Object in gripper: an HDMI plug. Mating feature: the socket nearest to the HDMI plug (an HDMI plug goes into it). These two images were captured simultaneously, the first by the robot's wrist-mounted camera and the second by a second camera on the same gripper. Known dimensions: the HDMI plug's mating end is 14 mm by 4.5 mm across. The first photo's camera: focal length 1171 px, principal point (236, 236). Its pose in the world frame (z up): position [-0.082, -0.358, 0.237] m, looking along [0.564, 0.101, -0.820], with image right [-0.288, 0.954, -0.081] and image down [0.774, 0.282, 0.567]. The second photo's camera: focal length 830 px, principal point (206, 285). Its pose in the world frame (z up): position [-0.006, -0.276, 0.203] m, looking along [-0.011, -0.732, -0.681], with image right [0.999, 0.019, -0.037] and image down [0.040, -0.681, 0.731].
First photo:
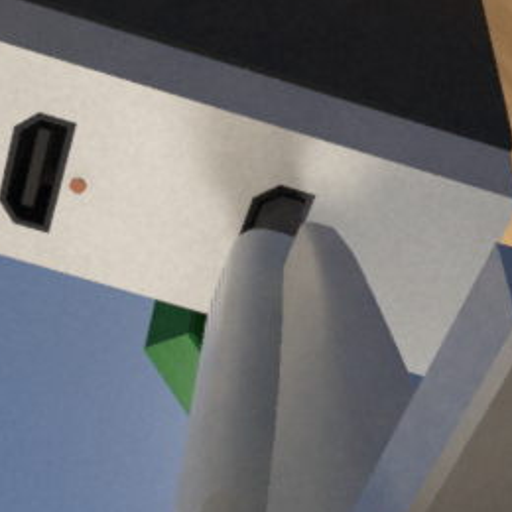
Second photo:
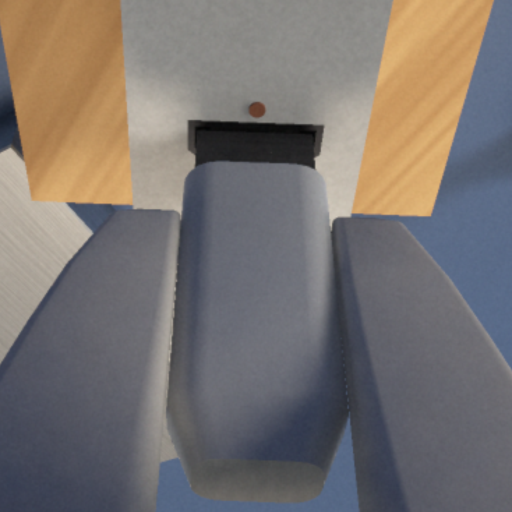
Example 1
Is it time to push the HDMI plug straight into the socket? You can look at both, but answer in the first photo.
Yes. It's lined up and straight, so push it straight in.
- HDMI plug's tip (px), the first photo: (267, 241)
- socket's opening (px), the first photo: (266, 240)
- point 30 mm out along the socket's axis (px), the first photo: (249, 409)
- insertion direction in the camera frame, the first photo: [0.08, -0.57, 0.82]
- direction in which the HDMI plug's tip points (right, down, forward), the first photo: [0.09, -0.57, 0.82]
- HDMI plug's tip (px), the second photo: (253, 146)
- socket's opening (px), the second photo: (254, 145)
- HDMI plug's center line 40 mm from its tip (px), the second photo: (256, 420)
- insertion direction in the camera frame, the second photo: [0.04, -0.73, 0.68]
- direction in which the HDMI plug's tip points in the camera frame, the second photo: [0.03, -0.74, 0.68]
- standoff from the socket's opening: 0 mm
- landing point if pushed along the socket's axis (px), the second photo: (253, 145)
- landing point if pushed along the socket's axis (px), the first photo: (267, 240)
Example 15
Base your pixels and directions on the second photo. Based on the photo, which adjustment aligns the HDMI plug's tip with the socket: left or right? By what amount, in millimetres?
0 mm
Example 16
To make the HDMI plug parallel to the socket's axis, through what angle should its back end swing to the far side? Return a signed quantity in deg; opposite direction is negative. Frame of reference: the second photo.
-0.4
